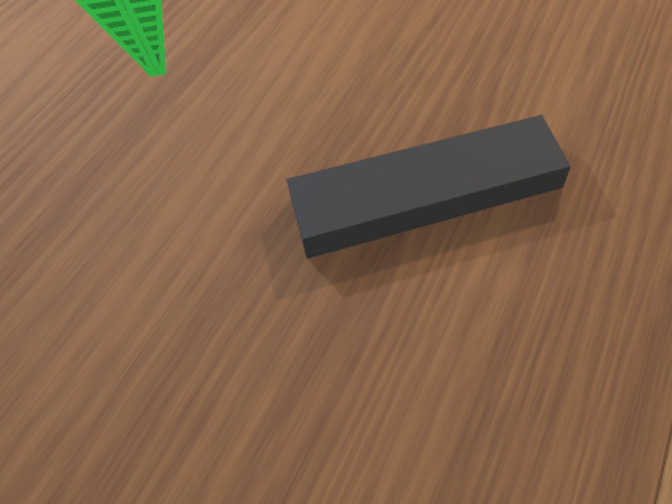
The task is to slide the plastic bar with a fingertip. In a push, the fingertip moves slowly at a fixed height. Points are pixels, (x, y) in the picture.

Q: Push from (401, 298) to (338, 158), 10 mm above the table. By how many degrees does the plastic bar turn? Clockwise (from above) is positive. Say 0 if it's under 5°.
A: 39
